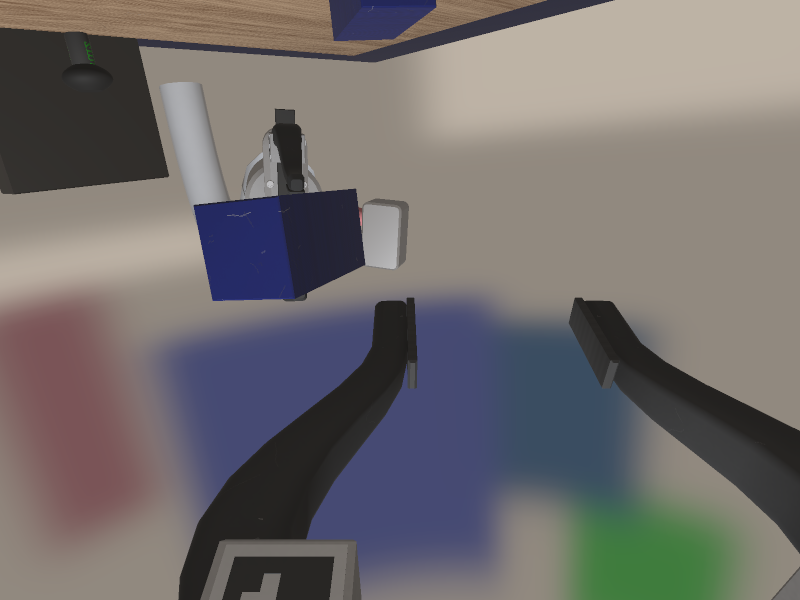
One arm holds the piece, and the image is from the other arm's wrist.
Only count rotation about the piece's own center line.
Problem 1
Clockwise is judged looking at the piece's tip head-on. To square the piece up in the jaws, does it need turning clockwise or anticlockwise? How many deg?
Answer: Clockwise, 11°
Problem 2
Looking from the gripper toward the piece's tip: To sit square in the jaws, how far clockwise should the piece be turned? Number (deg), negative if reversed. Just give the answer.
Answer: -11
